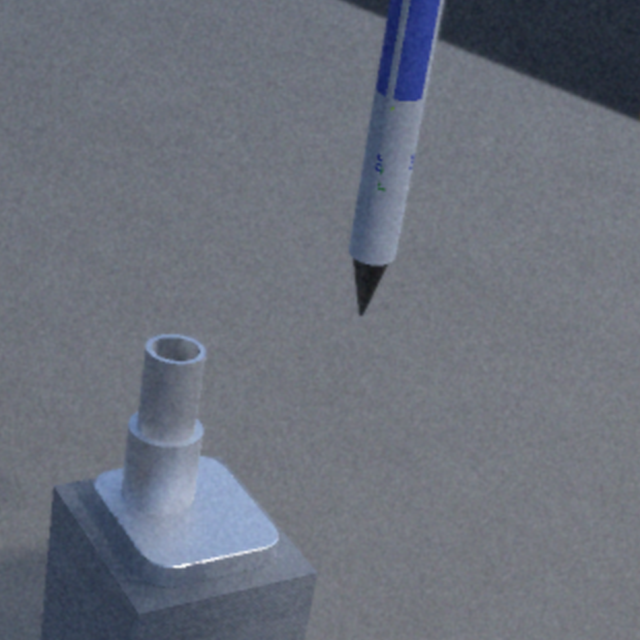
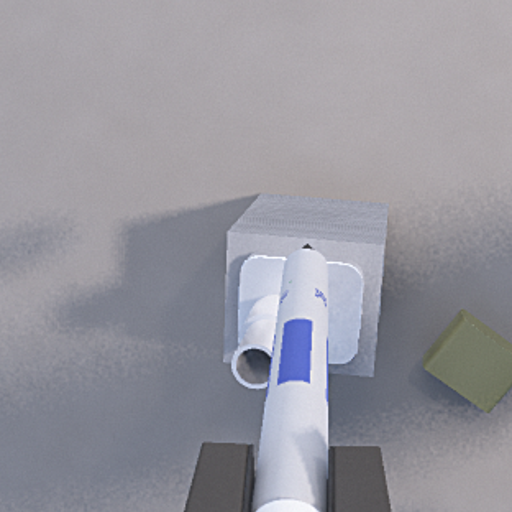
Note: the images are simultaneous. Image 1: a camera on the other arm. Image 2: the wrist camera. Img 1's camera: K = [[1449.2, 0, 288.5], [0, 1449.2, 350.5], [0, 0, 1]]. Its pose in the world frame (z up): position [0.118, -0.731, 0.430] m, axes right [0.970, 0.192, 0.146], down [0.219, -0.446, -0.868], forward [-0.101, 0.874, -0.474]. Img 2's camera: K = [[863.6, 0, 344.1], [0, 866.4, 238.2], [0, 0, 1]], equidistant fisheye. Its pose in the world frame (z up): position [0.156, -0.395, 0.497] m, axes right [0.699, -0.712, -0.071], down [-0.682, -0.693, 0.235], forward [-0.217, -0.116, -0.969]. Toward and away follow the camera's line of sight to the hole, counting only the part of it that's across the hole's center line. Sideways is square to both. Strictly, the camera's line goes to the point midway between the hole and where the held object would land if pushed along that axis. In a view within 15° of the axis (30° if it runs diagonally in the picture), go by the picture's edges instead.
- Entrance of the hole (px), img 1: (175, 348)
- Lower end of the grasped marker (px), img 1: (361, 314)
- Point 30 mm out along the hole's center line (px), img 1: (190, 235)
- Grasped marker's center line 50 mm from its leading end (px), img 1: (393, 130)
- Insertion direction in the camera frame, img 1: [-0.15, 0.87, 0.47]
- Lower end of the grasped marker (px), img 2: (307, 245)
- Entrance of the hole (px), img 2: (255, 366)
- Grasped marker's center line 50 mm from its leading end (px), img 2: (302, 323)
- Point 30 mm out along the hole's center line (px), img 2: (236, 408)
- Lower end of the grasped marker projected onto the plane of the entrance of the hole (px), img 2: (312, 235)
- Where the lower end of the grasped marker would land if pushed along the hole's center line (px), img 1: (352, 357)
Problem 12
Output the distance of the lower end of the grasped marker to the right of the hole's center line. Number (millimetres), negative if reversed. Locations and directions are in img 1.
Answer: +42.9
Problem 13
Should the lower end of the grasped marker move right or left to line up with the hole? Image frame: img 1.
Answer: Left
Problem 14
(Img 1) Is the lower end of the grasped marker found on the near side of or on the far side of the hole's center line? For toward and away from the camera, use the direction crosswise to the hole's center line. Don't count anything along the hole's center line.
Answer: Far side
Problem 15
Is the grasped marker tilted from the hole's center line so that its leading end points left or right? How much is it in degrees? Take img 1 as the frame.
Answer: Right, 1.2 degrees
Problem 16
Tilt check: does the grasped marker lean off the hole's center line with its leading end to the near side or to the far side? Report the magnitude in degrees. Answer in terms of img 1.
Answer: Far side, 7.2 degrees
